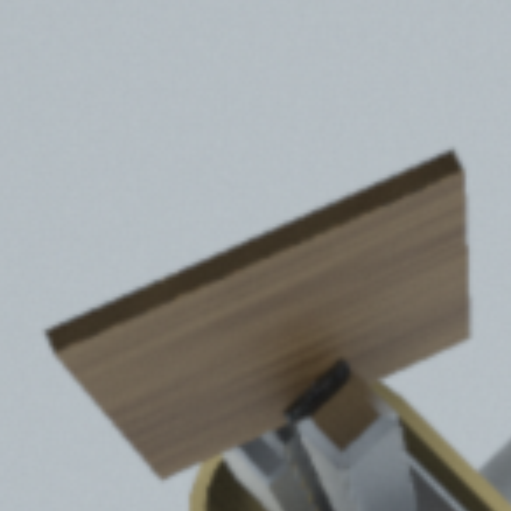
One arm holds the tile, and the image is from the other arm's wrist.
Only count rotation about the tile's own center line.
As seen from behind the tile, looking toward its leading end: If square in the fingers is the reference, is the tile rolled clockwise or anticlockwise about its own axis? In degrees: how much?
19° anticlockwise
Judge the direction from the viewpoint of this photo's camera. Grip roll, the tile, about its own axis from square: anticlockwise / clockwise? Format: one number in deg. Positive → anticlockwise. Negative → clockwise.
-19
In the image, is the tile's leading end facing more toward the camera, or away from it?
toward
